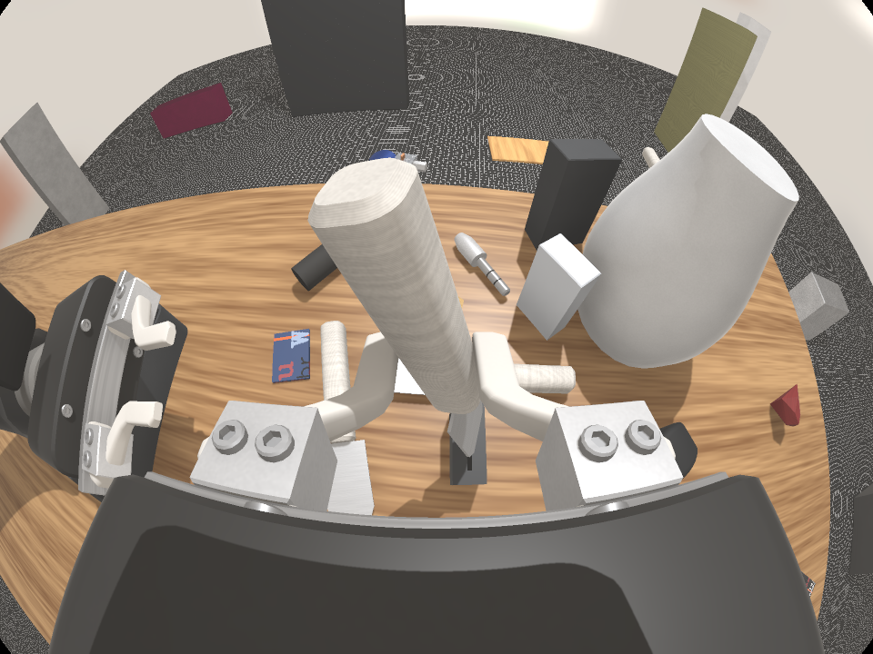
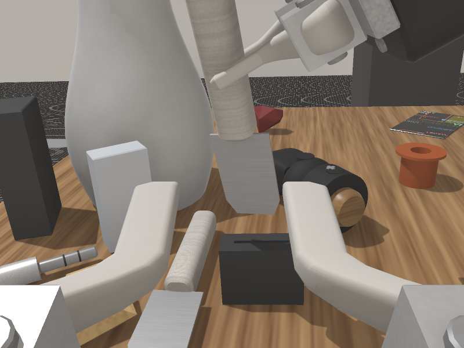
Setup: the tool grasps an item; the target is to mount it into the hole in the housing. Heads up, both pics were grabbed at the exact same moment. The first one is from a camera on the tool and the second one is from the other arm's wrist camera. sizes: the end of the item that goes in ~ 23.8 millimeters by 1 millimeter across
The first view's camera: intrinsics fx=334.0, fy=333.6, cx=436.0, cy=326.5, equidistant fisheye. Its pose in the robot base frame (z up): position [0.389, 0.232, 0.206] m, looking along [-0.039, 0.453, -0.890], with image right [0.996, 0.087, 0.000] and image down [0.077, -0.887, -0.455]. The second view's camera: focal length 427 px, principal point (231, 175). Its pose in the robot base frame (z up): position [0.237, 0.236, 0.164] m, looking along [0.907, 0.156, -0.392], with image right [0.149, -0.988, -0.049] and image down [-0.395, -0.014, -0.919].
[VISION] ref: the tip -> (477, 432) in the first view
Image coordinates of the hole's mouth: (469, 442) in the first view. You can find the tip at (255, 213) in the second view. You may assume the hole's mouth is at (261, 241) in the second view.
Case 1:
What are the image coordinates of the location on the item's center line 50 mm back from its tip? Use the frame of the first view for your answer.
(452, 380)

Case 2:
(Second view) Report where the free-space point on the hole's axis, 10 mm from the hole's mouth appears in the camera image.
(260, 222)

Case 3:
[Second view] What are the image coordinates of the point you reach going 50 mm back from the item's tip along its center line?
(234, 115)

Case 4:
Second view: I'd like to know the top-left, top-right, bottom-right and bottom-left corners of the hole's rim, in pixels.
(234, 240), (289, 240), (289, 242), (233, 243)

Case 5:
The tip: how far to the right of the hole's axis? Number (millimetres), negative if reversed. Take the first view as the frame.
2.2

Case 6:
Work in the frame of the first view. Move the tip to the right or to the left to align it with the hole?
Left

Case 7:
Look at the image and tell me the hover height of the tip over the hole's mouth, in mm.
13.3 mm

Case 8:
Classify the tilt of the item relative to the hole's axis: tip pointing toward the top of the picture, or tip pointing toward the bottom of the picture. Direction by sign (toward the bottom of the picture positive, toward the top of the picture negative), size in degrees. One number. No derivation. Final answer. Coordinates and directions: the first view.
7

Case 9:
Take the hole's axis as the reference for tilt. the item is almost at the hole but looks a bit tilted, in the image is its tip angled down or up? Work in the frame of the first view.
its tip is angled down.

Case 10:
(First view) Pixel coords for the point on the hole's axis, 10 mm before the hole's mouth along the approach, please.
(471, 439)

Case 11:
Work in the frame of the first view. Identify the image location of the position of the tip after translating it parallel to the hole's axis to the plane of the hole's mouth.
(474, 437)

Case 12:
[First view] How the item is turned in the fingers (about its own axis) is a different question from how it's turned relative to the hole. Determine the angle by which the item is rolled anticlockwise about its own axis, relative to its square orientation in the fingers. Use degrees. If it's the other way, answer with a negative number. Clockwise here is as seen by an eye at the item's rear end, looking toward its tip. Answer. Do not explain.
-14

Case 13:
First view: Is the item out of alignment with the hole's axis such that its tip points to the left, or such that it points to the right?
Right

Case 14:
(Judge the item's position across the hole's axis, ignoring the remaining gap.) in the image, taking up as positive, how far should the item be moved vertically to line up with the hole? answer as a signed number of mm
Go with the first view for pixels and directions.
-2.3 mm

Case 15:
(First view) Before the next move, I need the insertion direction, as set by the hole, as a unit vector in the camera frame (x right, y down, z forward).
[0.00, 0.46, 0.89]

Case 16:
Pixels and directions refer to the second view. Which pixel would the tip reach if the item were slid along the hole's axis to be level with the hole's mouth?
(256, 239)

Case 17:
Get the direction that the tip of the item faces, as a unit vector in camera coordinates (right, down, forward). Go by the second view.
[0.19, 0.79, 0.59]

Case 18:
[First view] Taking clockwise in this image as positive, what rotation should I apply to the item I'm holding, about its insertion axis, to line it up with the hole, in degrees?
-13°

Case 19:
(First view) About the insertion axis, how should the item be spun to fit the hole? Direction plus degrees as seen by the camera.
CCW 13°

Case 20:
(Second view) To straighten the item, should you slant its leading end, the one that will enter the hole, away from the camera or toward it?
toward

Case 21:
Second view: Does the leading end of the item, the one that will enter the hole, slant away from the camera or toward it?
away
